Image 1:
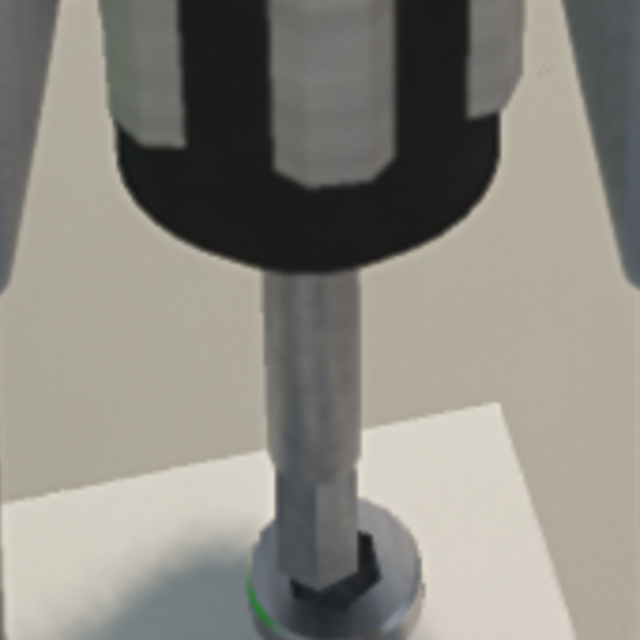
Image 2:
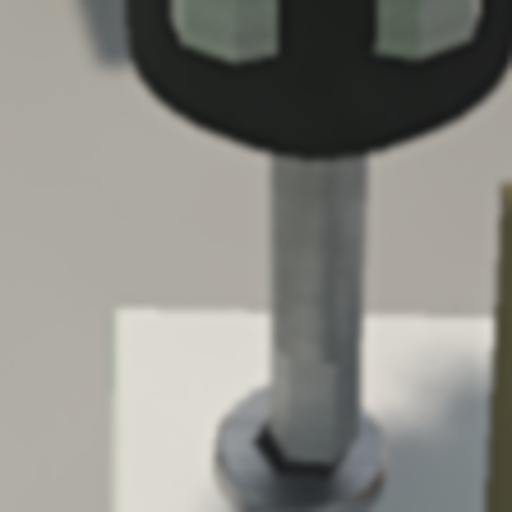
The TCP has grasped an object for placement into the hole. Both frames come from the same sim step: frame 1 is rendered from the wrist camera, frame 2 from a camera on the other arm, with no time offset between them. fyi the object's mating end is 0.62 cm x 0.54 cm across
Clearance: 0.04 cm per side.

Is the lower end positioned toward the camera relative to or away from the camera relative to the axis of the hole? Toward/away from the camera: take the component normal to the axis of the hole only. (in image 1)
Toward
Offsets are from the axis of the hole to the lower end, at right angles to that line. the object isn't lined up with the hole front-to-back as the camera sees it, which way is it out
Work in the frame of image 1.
forward, toward the camera
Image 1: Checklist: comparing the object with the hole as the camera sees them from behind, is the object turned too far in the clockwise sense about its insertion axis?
Yes
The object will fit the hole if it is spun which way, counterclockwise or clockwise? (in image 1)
counterclockwise
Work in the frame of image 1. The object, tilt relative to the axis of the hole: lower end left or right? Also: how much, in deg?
Left, 5°
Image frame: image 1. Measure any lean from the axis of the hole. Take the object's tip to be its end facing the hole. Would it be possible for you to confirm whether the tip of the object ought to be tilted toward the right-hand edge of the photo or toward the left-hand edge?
It ought to be tilted toward the right-hand edge.
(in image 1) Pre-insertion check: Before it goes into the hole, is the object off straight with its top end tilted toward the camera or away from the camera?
Its top end is tilted 5° away from the camera.
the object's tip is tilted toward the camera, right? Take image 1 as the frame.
yes
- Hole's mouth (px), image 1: (332, 565)
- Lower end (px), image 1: (317, 557)
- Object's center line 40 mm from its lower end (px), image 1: (306, 75)
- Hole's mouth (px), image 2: (301, 443)
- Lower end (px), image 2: (314, 436)
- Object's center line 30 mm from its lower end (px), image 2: (320, 98)
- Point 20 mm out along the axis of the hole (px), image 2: (330, 250)
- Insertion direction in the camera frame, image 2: [0.00, 0.64, 0.77]
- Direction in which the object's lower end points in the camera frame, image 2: [0.08, 0.70, 0.71]
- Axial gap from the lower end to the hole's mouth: 2.1 mm
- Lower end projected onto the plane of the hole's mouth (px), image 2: (311, 455)
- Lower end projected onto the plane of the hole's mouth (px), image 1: (320, 576)
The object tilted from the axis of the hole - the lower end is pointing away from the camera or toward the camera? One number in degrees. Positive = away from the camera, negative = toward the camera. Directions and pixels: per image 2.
-4
